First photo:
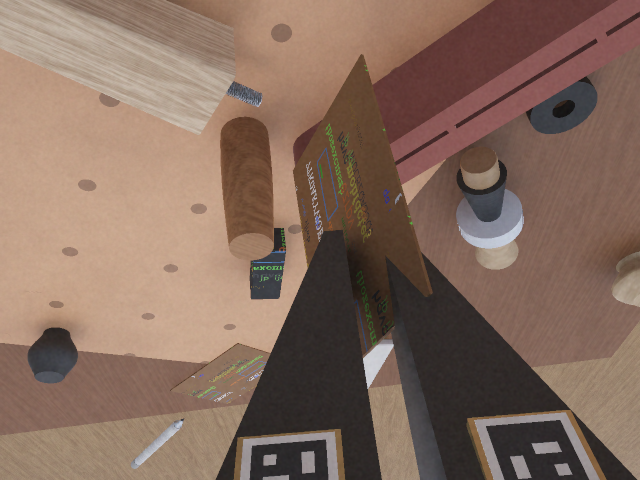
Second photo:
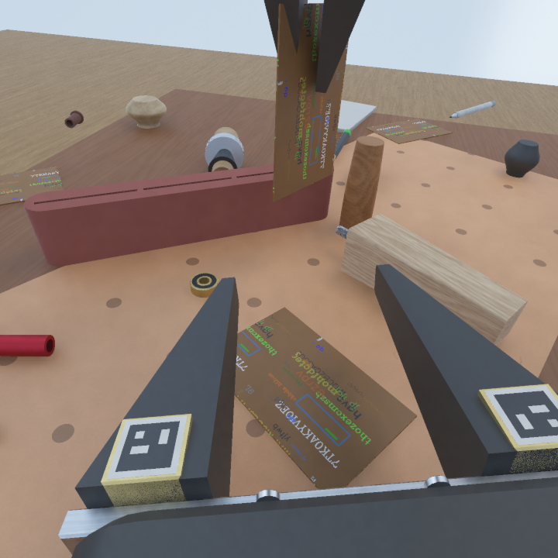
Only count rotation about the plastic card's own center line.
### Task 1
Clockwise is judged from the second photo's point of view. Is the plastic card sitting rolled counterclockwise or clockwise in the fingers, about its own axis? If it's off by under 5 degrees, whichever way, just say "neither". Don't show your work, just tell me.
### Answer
Clockwise
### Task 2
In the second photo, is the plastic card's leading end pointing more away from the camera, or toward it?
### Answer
Away
